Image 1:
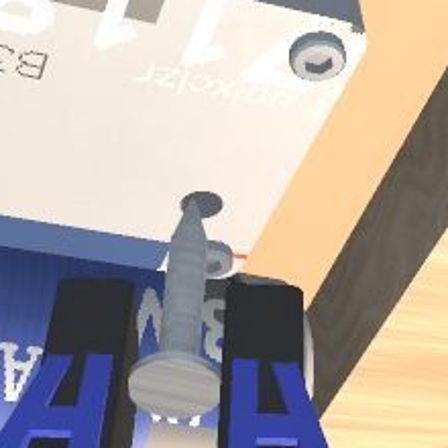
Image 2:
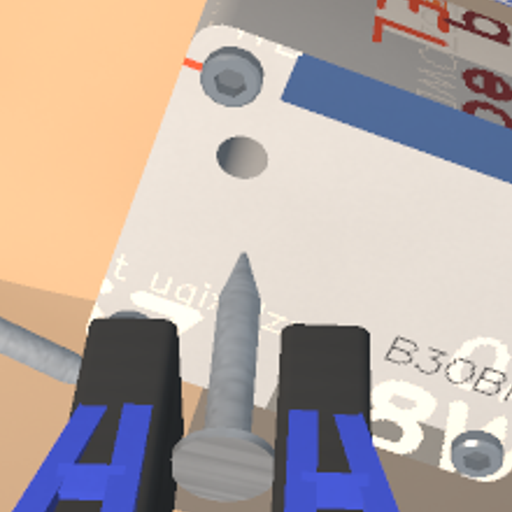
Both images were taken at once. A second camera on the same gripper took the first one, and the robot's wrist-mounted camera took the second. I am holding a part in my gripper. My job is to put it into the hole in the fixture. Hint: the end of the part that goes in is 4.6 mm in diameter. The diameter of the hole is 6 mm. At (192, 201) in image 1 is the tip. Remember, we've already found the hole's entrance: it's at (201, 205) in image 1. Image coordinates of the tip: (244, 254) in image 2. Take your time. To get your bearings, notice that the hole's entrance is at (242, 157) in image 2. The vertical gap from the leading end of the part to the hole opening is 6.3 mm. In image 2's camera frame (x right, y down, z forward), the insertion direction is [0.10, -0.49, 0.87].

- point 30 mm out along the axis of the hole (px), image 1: (208, 410)
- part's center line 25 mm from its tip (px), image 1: (177, 368)
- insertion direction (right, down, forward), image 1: [-0.06, -0.66, 0.75]
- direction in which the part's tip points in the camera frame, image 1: [0.02, -0.58, 0.81]
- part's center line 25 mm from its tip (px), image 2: (226, 445)
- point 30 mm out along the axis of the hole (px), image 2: (192, 347)
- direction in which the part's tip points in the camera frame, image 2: [0.02, -0.58, 0.81]
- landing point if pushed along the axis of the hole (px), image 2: (252, 218)
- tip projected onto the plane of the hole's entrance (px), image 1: (192, 163)
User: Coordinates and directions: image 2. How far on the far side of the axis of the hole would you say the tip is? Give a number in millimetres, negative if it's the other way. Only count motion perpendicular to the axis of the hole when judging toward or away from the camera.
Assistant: 8.3
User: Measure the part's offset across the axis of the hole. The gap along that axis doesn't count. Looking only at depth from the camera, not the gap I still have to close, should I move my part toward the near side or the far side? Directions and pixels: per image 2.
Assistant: Toward the near side.
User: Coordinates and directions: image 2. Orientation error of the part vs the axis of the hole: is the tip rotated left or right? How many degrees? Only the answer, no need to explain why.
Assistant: left, 6°
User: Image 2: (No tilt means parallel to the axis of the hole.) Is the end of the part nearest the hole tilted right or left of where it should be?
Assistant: left
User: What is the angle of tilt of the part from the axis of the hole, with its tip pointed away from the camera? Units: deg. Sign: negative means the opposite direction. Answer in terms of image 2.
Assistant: -5
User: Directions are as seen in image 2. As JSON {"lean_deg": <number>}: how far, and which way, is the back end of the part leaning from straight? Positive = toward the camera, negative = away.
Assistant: {"lean_deg": -5}
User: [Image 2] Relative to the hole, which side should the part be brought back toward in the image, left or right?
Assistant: Left
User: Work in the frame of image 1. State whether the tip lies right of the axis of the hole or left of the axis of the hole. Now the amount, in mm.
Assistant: left, 1.1 mm
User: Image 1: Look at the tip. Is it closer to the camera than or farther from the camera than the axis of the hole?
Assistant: closer
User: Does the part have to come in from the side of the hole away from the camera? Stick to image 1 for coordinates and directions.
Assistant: No
